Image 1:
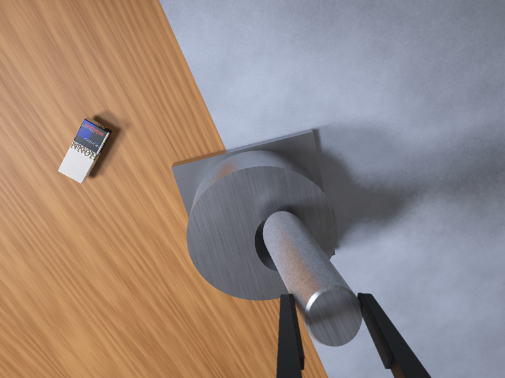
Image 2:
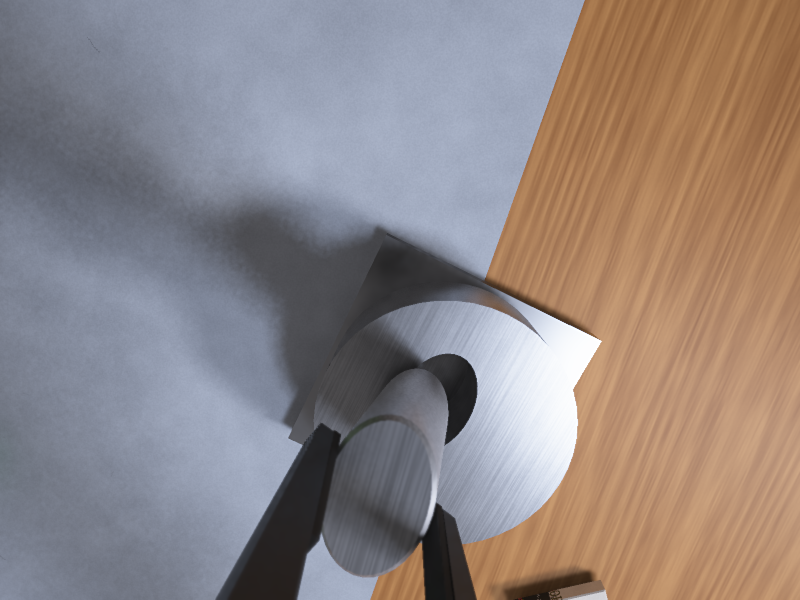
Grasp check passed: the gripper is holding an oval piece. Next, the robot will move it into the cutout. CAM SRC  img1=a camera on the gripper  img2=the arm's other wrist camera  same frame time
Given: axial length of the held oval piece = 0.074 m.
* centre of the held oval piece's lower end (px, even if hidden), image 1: [284, 236]
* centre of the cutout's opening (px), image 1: [276, 245]
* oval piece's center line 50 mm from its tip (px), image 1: [315, 286]
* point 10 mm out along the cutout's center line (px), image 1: [278, 252]
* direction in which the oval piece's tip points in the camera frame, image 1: [-0.24, -0.41, 0.88]
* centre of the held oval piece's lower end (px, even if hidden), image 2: [409, 421]
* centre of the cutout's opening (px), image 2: [435, 403]
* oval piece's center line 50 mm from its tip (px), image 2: [390, 466]
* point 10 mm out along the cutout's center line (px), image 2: [435, 414]
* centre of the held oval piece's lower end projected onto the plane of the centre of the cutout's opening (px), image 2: [409, 415]
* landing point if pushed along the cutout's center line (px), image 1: [283, 231]

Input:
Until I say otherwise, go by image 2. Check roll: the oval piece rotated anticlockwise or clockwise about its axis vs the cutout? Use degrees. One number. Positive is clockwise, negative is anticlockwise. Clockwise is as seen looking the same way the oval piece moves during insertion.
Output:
-11

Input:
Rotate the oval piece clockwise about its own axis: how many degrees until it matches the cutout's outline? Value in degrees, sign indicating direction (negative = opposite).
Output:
11

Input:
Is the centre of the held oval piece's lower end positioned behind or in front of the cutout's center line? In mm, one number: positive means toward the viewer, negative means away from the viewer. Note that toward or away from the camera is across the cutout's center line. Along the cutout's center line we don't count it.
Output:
-4

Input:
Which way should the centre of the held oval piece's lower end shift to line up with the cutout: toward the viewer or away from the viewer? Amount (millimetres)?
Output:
toward, 4 mm

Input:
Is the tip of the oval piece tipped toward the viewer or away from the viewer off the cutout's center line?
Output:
away

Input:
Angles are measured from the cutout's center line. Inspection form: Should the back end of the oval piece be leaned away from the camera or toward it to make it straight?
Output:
The back end should be leaned 10° away from the camera.

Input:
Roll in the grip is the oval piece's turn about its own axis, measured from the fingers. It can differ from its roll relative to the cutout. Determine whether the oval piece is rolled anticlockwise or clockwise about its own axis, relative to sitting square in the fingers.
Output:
anticlockwise

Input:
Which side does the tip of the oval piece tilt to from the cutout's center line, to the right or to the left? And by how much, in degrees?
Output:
right, 5 deg

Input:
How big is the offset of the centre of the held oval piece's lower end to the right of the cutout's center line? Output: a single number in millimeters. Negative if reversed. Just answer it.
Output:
-10

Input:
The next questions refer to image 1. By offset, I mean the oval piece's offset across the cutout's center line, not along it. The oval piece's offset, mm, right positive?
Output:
7 mm
